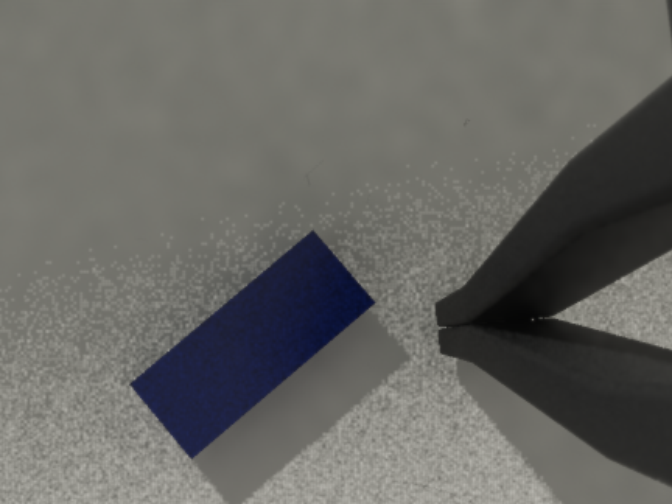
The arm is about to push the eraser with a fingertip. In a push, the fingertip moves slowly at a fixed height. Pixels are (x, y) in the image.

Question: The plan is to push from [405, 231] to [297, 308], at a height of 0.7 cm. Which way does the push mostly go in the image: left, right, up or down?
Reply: left

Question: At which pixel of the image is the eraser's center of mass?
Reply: [251, 343]

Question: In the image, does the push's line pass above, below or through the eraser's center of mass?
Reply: Through it

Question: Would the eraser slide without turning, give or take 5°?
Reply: Yes.
